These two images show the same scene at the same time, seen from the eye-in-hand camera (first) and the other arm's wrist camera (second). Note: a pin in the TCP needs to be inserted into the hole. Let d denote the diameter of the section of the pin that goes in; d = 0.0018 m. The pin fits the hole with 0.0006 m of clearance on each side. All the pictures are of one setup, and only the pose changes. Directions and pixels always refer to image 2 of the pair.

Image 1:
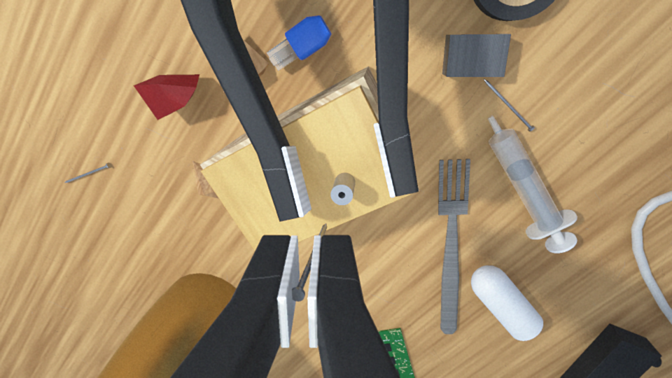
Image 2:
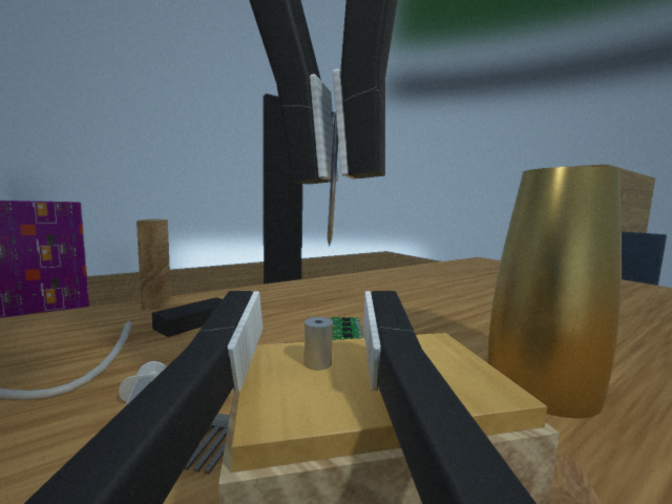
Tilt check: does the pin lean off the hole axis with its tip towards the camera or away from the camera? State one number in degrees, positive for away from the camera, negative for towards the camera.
1.5
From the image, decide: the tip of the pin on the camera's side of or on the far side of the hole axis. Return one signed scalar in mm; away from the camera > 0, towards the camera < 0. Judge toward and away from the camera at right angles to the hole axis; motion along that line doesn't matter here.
-0.8

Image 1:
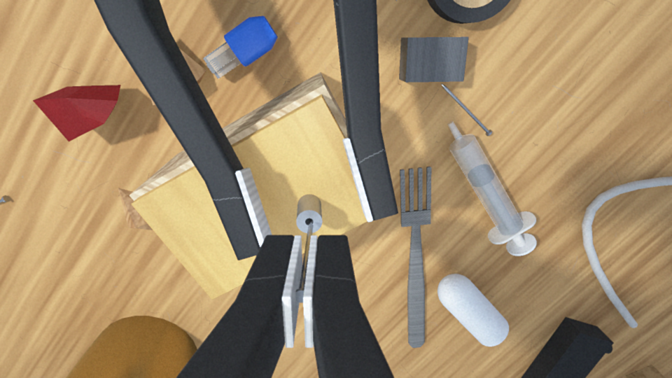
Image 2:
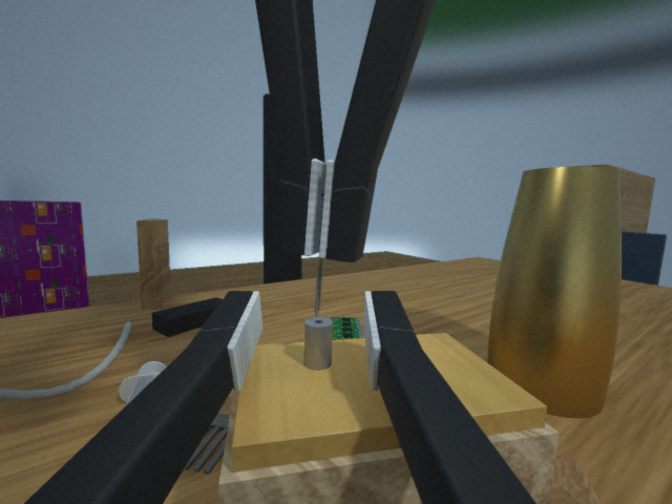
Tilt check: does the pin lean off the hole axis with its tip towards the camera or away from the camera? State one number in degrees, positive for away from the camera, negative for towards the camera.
0.7
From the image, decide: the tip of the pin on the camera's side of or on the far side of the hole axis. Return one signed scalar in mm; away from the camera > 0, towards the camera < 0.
-0.4

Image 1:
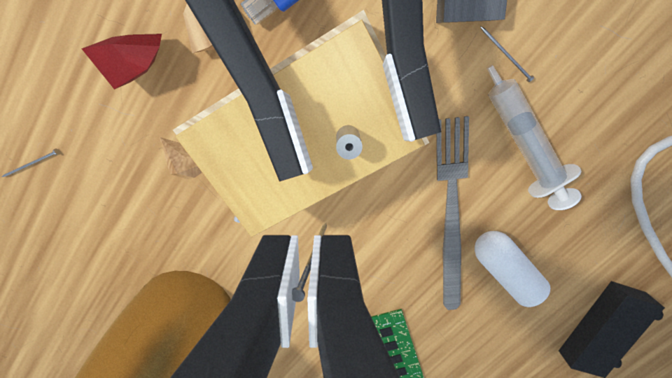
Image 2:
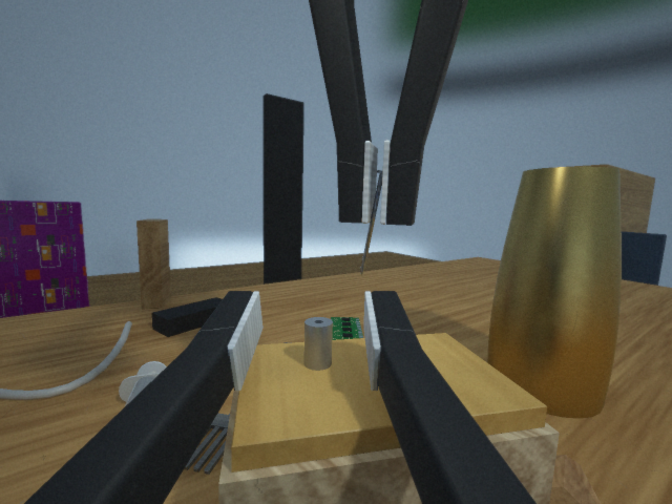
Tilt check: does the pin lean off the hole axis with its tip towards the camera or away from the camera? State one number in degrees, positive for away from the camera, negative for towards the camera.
2.7
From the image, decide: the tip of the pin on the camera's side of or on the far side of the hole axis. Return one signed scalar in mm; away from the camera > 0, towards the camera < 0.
22.1

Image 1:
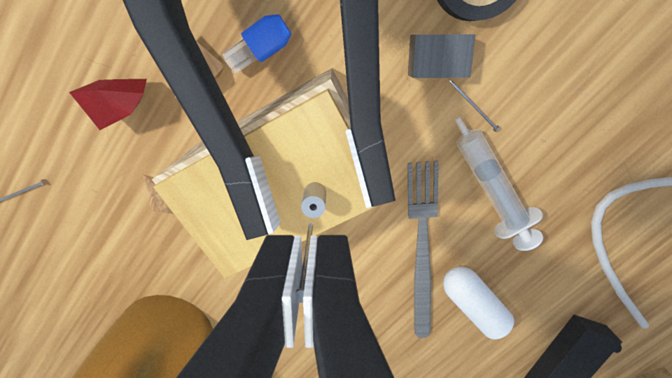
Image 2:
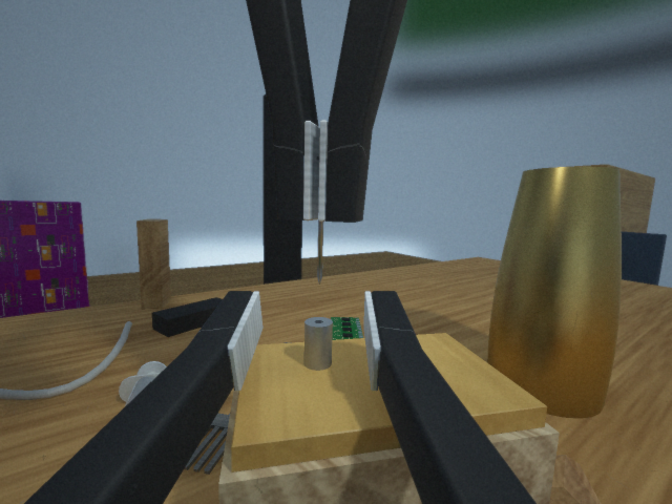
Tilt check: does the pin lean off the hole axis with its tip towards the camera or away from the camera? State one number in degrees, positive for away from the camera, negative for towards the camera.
0.0
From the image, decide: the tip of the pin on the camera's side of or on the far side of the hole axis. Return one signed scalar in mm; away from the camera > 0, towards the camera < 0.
0.0

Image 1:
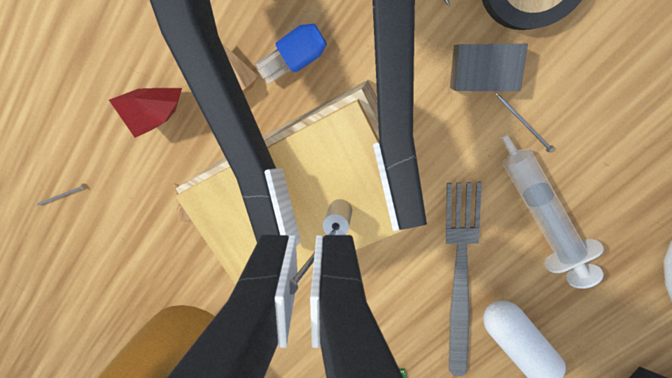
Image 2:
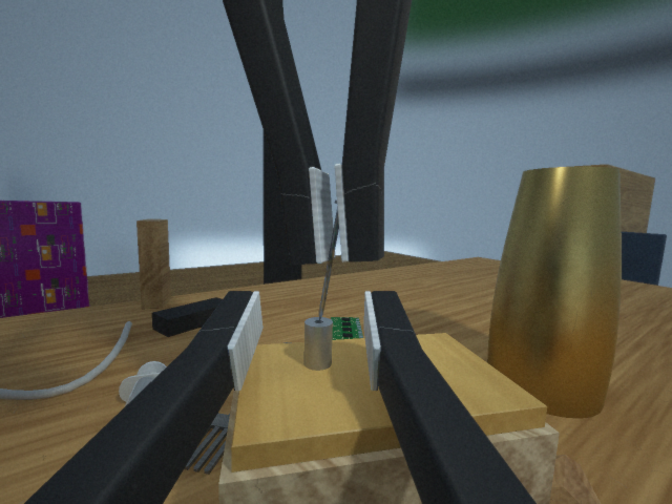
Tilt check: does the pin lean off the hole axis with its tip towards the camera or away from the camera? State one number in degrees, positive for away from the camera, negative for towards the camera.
6.5
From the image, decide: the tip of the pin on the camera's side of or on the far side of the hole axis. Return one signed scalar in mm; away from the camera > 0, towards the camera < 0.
1.0
